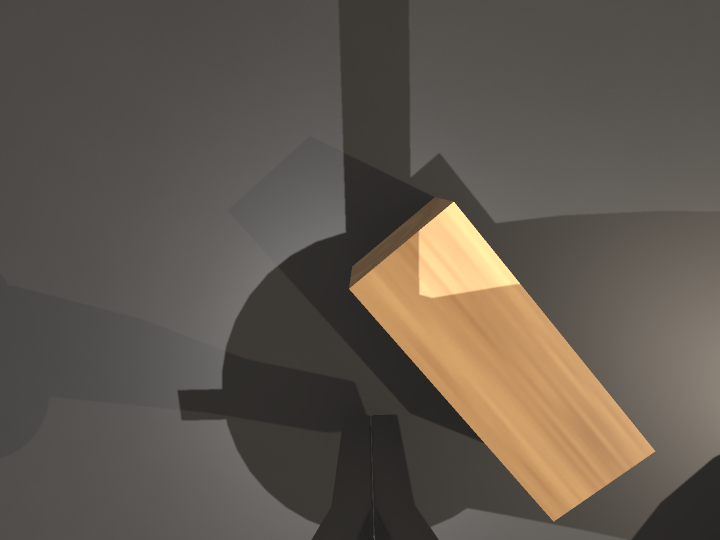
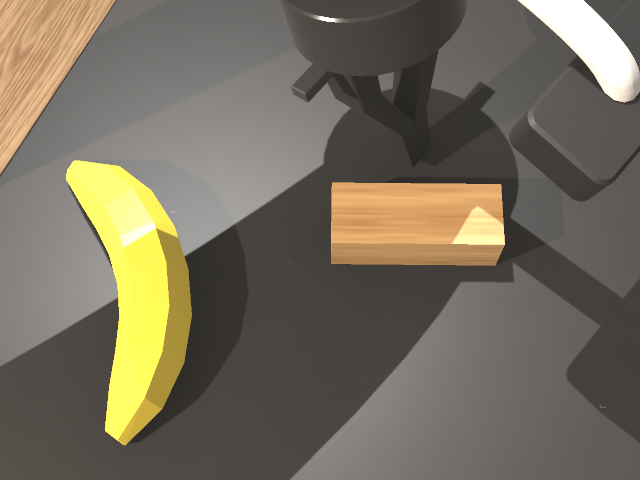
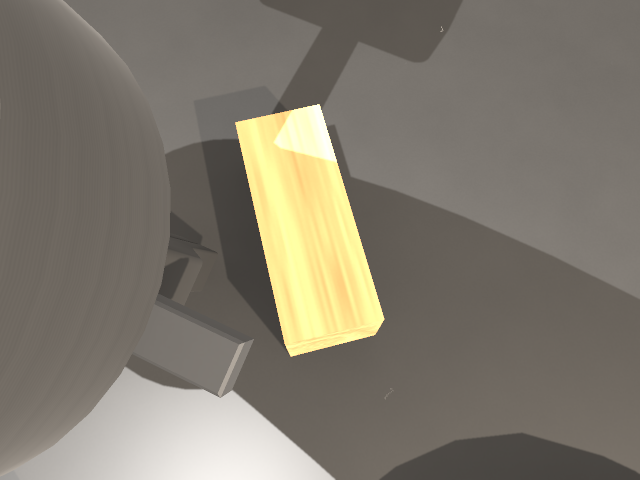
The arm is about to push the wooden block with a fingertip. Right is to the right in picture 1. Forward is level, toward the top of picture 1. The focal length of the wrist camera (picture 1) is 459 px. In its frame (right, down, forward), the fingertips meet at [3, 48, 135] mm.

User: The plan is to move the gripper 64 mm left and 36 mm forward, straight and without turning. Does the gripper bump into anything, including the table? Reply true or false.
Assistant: false

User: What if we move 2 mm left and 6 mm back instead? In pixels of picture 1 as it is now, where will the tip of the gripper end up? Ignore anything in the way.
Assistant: [364, 452]

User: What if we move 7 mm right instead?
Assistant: [395, 434]

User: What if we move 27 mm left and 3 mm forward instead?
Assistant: [278, 424]
